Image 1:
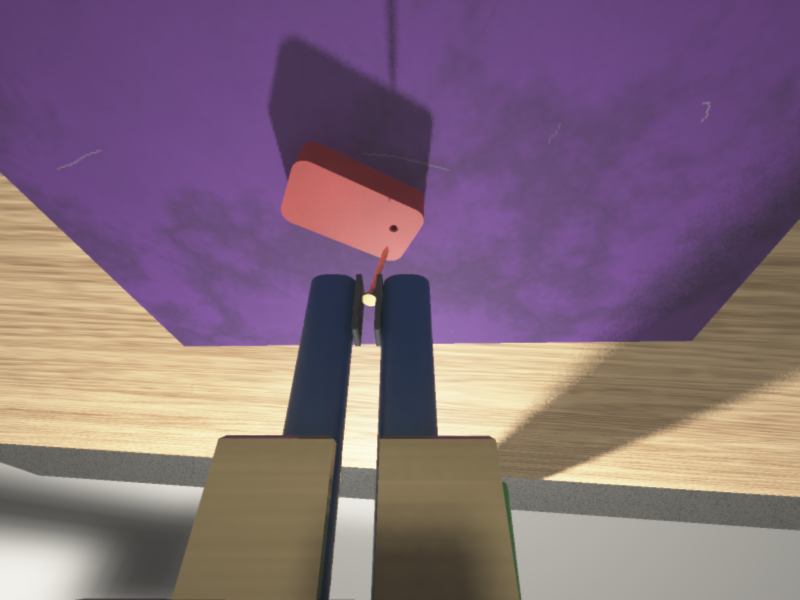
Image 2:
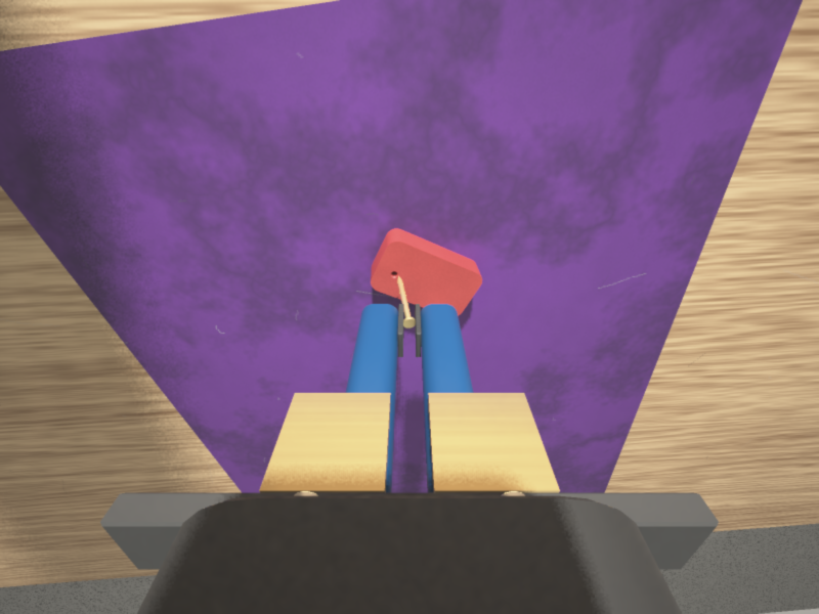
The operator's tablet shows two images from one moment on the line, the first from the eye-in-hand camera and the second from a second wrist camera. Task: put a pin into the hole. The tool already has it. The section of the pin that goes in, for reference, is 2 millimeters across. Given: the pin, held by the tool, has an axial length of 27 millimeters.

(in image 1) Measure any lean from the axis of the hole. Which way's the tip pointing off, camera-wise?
Away from the camera.

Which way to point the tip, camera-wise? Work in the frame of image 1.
Toward the camera.

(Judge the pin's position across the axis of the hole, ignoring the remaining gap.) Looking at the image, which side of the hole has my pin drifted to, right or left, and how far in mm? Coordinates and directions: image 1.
Left, 1.3 mm

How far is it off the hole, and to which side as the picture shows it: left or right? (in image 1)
1.3 mm to the left

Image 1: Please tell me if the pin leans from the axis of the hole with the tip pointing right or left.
Right

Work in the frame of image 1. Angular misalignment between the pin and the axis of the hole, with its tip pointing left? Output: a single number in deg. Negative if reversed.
-6

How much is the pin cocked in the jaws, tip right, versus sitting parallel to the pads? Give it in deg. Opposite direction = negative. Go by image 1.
9

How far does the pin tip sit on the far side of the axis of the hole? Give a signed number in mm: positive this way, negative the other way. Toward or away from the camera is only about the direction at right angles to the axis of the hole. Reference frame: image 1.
3.0
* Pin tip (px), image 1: (387, 246)
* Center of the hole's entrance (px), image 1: (393, 228)
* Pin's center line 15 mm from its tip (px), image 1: (378, 273)
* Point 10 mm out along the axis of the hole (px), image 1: (391, 247)
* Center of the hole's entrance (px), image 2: (394, 274)
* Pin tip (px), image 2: (398, 276)
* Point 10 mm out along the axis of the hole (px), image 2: (395, 287)
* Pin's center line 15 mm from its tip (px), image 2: (404, 300)
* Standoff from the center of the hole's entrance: 6.0 mm
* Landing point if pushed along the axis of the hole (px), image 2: (398, 268)
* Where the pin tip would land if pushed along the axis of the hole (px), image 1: (389, 234)
